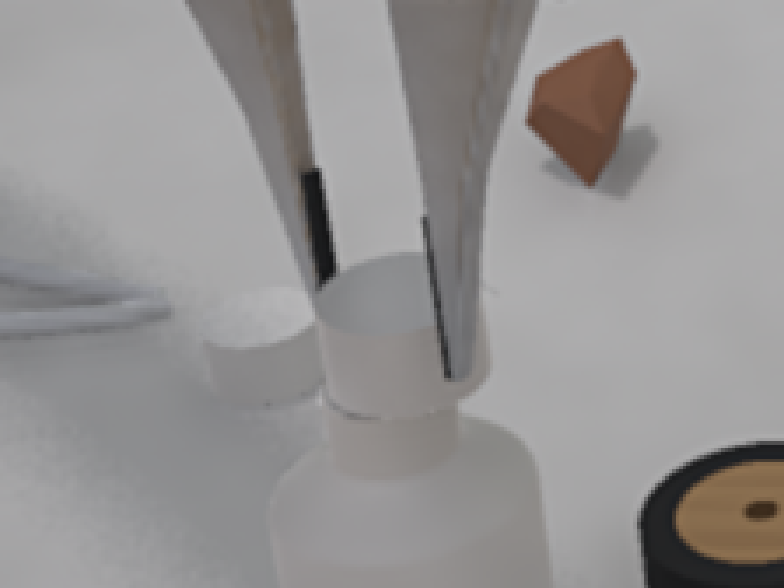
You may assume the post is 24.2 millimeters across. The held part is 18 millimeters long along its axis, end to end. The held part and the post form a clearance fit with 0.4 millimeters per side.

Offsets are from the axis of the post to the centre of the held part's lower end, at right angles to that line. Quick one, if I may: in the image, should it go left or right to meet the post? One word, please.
left
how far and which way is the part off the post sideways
4 mm right
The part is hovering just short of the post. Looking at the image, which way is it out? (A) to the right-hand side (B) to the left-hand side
A
